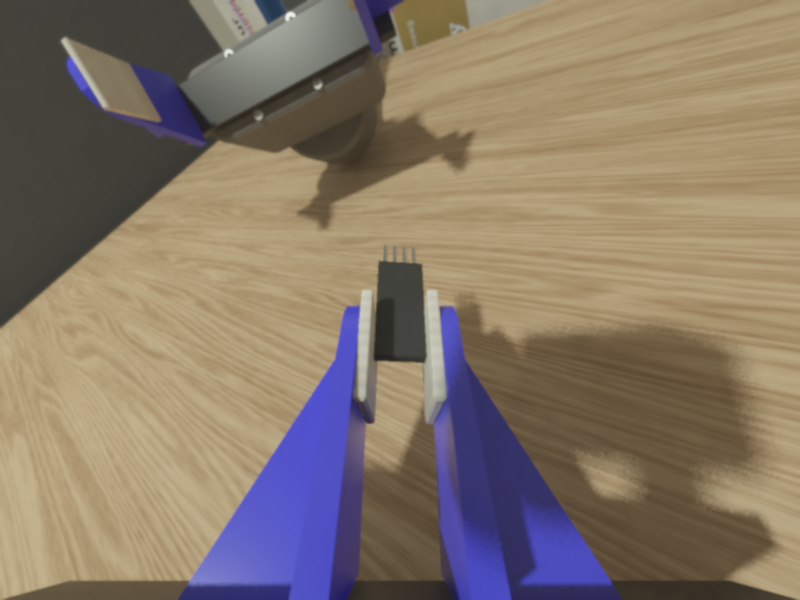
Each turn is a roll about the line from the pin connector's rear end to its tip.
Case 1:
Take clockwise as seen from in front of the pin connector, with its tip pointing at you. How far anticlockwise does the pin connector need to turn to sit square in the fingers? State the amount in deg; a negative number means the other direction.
-6
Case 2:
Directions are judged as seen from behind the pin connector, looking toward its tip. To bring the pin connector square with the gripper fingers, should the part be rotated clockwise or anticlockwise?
anticlockwise
